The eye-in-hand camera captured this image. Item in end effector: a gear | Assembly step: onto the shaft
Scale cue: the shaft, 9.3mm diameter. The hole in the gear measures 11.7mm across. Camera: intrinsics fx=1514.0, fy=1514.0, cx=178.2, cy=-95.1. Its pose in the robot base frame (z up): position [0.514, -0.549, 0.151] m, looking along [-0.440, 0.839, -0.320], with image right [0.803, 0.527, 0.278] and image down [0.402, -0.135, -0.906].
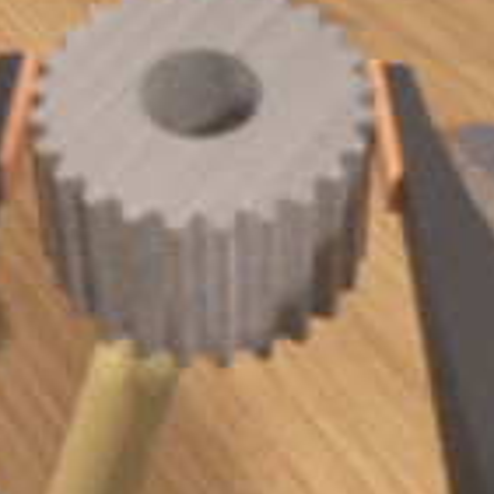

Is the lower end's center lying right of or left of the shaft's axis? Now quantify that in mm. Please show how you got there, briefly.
Lower end at [204, 231], shaft at [144, 341]
Gap along the axis ≈ 15.1 mm
Pushed straight on, it lands at [163, 352]
Its miss has a component of 22.4 px right
Scale that way ≈ 9.55 px/mm
Offset = 22.4 / 9.55 = 2.3 mm
Answer: 2.3 mm right
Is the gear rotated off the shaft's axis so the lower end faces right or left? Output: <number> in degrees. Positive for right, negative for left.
+13
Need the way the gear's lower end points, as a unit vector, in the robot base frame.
[0.07, 0.43, -0.90]
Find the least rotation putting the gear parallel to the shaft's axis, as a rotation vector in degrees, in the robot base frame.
[-25, 4, 0]
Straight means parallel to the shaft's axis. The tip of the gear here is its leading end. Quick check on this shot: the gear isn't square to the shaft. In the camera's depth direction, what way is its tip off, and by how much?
Away from the camera, 22°
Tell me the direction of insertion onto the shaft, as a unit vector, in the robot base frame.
[0.00, 0.00, -1.00]
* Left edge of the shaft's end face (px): [102, 326]
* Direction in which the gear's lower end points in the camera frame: [0.03, 0.79, 0.62]
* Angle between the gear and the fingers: 73 deg
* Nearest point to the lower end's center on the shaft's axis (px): [184, 221]
